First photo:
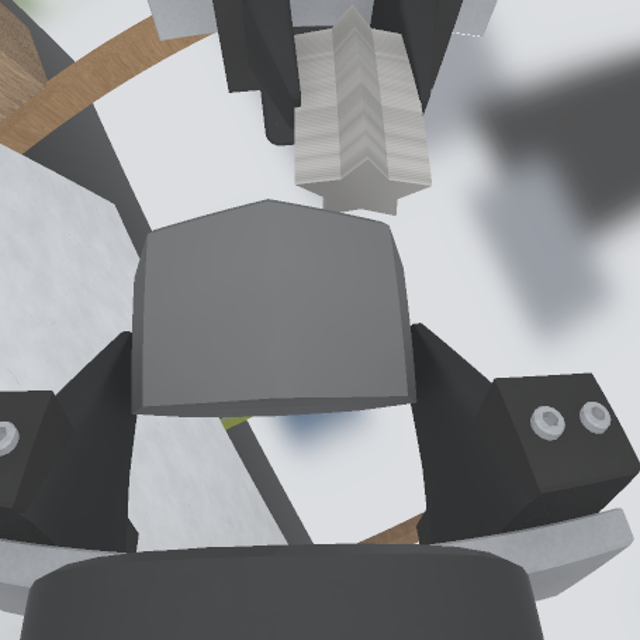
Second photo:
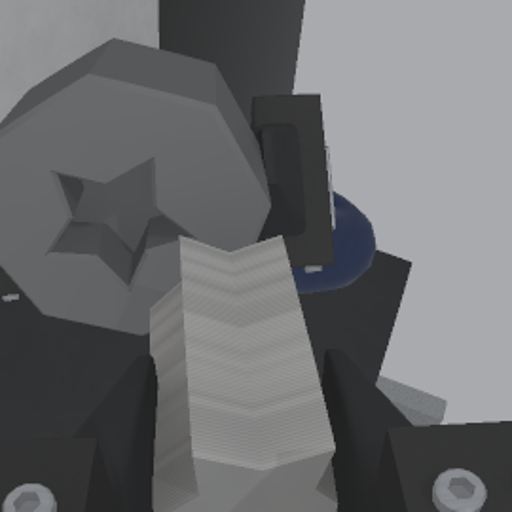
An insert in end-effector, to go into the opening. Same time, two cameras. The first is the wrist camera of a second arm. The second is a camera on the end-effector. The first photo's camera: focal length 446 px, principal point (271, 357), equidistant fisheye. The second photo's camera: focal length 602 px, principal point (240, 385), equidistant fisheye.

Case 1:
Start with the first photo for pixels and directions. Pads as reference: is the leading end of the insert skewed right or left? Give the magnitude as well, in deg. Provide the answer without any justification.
Left, 4°
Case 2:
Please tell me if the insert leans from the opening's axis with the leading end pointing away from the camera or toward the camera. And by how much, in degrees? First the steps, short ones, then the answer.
Leading end at (363, 193)
30 mm back along its center line: (354, 78)
If it were straight, that would be at (345, 85)
The difference has a component of 7.2 px toward the camera
At about 2.95 px/mm, that's 7.2 / 2.95 = 2.4 mm
Its rear end leans asin(2.4 / 30) = 5° that way, so its leading end points away from the camera
=> Away, 5°
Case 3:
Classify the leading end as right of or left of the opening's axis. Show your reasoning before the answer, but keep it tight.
Leading end at (363, 193), opening at (266, 264)
Gap along the axis ≈ 11.6 mm
Pushed straight in, it lands at (370, 247)
Its miss has a component of 104.9 px right
Scale that way ≈ 5.2 px/mm
Offset = 104.9 / 5.2 = 20.2 mm
=> Right
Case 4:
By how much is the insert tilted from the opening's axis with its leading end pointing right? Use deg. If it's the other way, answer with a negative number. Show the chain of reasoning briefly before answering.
Leading end at (363, 193)
30 mm back along its center line: (354, 78)
If it were straight, that would be at (345, 85)
The difference has a component of 8.9 px right
At about 4.4 px/mm, that's 8.9 / 4.4 = 2.0 mm
Its rear end leans asin(2.0 / 30) = 4° that way, so its leading end points left
=> -4
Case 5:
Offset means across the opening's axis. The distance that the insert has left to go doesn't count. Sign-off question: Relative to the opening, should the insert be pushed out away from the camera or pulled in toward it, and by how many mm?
Out away from the camera, 5.2 mm
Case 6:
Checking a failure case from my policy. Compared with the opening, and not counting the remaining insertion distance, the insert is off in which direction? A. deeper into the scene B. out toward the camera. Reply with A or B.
B
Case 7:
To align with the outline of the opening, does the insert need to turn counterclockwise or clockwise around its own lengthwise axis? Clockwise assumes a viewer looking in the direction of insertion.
Counterclockwise
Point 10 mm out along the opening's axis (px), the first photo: (264, 220)
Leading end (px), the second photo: (227, 288)
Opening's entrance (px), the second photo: (114, 225)
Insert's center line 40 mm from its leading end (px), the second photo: (255, 497)
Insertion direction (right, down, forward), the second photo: [-0.04, -0.71, 0.70]
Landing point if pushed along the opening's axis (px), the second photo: (225, 251)
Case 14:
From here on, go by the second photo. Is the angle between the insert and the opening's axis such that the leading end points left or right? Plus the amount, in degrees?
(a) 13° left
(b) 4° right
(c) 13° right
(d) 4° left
d
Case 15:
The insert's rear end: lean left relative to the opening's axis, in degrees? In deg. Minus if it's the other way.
-4
